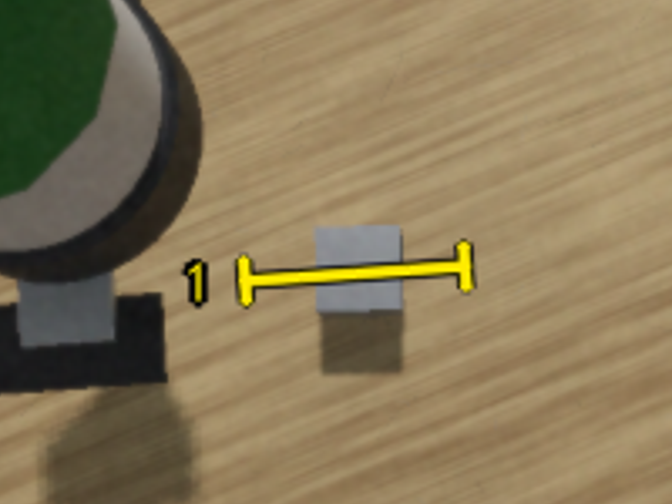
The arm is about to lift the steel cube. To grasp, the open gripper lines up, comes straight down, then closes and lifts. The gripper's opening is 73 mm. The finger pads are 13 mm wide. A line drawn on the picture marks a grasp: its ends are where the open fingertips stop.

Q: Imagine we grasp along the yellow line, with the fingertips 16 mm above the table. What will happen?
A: It's held firmly, and lifts cleanly.
